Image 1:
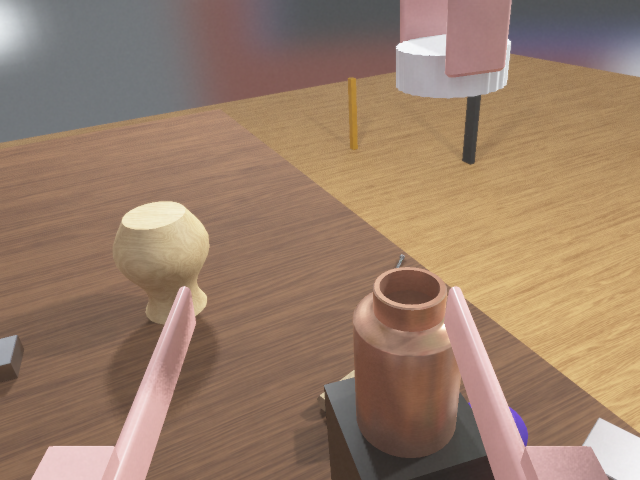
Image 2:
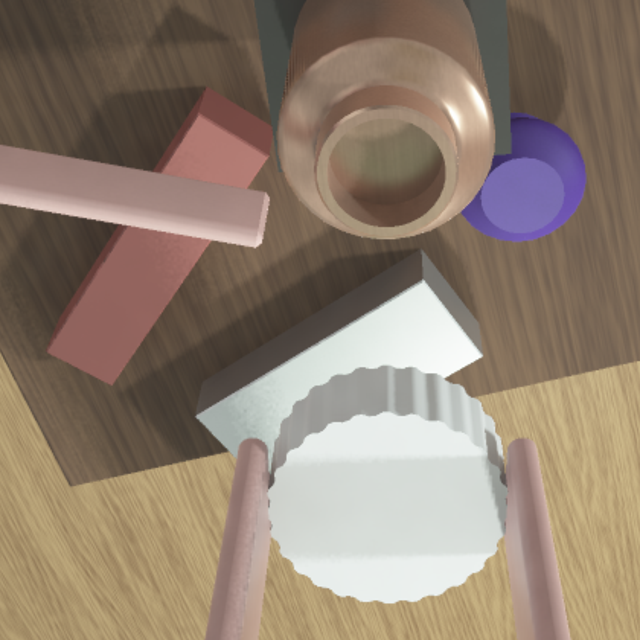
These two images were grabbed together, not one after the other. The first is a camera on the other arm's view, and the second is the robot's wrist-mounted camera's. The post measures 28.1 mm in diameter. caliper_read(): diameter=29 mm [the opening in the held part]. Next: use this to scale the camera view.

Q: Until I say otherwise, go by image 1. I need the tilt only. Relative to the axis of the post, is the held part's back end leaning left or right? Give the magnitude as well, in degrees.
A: 1° left

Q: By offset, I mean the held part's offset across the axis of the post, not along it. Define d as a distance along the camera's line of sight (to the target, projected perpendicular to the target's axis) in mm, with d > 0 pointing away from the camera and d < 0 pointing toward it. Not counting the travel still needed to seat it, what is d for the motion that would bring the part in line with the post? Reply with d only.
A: -4.0

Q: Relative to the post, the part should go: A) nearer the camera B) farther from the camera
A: A

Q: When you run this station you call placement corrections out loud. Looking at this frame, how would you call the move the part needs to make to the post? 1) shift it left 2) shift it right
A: 1

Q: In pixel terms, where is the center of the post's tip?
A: [409, 286]

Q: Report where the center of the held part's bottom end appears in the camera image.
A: [450, 83]

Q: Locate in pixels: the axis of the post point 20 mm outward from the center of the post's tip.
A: [410, 241]

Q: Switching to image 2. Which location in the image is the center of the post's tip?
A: [386, 174]

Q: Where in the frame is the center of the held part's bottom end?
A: [387, 461]

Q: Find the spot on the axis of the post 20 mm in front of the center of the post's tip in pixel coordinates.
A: [387, 221]

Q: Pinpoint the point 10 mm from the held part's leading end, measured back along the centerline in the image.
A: [387, 505]

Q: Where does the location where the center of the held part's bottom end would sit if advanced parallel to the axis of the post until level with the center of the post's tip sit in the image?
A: [385, 225]

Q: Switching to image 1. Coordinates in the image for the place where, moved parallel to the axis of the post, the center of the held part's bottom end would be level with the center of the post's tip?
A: [437, 282]

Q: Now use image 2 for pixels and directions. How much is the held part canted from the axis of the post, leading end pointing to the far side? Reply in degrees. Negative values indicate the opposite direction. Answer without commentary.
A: +1

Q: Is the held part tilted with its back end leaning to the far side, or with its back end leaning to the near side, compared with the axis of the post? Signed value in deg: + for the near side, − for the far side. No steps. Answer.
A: +1

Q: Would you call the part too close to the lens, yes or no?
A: No
